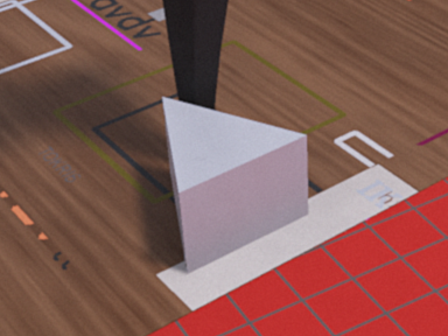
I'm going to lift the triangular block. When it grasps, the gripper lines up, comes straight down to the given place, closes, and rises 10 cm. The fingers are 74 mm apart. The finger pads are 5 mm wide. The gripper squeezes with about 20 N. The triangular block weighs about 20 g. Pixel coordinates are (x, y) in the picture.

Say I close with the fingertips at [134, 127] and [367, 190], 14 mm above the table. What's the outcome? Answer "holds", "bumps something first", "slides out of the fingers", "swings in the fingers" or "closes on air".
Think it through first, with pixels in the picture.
Way in: clear.
The fingers overlap it by 13 mm from their tips.
Width at the pads: 44 mm
Once gripped, the pads press on it head-on.
Weight: about 20 g
Center of mass: [218, 180], 12 mm horizontally from the middle of where it's gripped
The pads can hold that.
Answer: holds
